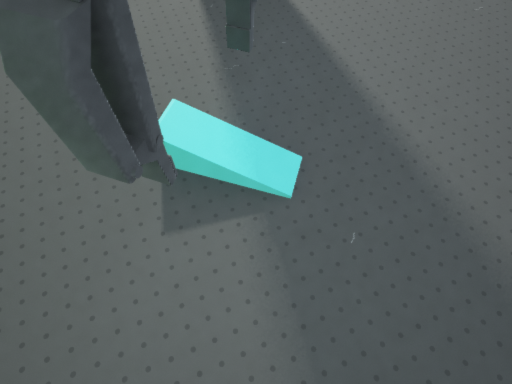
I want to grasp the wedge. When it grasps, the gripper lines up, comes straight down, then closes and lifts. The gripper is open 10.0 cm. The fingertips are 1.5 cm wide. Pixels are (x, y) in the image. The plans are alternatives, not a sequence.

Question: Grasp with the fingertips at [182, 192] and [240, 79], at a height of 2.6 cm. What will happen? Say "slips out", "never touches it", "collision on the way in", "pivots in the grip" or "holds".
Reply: never touches it

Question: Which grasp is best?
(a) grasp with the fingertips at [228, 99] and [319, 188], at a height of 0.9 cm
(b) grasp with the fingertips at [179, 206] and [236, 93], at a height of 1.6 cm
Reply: (b)

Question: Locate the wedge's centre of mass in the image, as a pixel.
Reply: [213, 148]

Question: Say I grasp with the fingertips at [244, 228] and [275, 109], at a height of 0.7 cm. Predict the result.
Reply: It's held firmly, and lifts cleanly.

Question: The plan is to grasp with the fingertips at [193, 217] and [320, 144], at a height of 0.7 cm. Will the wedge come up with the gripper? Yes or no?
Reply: No

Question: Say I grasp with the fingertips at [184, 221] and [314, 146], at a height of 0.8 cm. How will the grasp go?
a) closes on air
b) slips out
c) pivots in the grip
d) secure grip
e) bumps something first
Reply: b
